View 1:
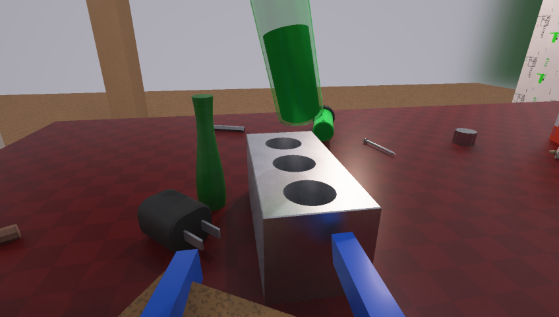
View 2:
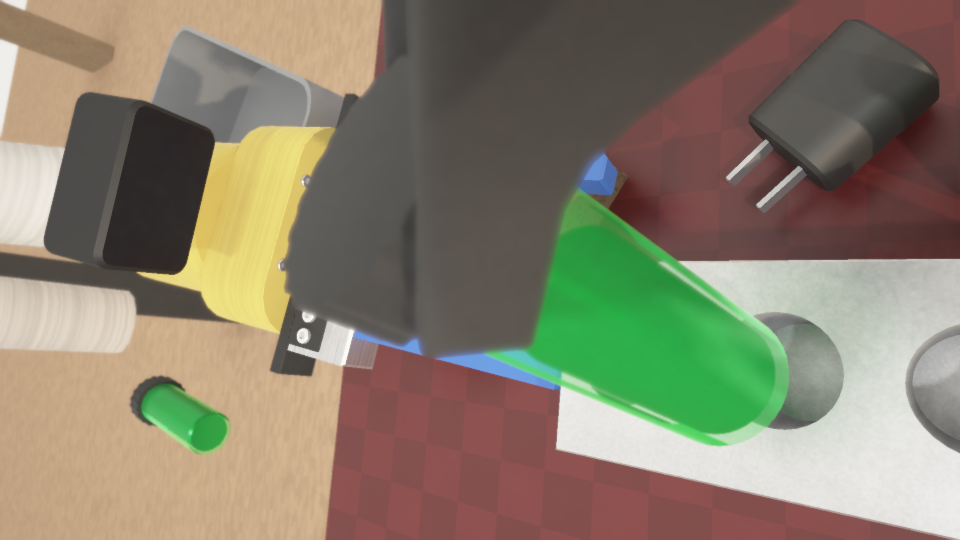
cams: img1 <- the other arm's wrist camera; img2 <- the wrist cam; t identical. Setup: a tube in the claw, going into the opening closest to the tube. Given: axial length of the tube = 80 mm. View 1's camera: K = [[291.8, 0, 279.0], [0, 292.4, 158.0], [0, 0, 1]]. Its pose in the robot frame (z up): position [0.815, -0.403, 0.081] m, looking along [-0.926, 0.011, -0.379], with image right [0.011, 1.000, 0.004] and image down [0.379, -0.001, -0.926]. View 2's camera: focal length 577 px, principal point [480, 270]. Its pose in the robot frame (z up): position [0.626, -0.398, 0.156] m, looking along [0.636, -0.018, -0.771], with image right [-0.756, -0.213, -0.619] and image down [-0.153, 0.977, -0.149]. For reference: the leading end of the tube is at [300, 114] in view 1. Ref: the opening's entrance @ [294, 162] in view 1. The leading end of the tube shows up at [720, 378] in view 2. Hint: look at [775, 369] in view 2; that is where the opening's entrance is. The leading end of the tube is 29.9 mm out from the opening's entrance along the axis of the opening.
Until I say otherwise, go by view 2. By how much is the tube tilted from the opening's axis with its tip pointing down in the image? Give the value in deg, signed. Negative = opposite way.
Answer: 16
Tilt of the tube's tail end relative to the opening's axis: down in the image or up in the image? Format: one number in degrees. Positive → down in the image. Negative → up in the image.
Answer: -16
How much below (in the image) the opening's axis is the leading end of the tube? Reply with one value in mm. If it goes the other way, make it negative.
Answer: 1.9
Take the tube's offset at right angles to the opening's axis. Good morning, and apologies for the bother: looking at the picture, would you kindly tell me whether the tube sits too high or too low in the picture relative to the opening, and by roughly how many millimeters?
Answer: Too low, by 1.9 mm
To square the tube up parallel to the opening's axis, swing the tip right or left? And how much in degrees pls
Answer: left, 10°
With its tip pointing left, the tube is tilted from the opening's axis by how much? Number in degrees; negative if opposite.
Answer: -10
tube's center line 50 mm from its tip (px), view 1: [282, 18]
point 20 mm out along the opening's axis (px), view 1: [294, 130]
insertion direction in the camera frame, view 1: [0.00, 0.93, 0.38]
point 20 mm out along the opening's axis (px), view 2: [753, 368]
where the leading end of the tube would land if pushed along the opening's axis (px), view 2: [759, 378]
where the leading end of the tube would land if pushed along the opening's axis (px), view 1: [299, 164]
